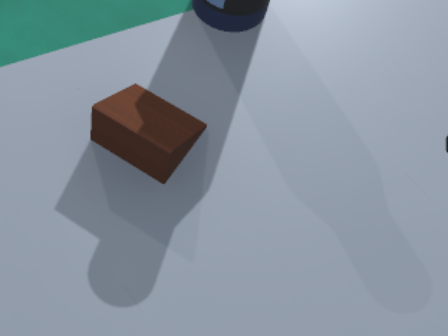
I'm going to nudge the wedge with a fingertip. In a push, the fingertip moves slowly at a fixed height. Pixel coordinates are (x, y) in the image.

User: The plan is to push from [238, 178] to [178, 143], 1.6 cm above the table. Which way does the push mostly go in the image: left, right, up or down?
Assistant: left

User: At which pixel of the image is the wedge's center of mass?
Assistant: [144, 130]

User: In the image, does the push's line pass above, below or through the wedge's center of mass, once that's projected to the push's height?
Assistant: Through it

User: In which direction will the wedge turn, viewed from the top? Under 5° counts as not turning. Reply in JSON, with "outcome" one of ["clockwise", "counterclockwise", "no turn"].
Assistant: {"outcome": "no turn"}
